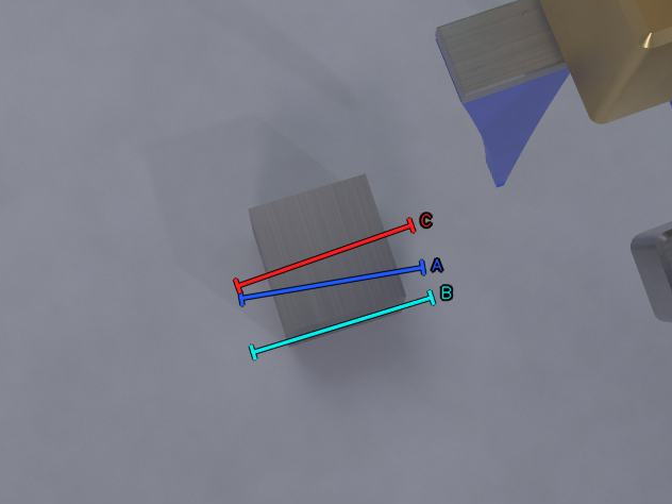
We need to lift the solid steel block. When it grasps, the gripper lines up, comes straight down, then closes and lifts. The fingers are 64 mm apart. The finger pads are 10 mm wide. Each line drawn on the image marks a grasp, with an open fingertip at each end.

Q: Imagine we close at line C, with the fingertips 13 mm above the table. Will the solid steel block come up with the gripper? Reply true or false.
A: true
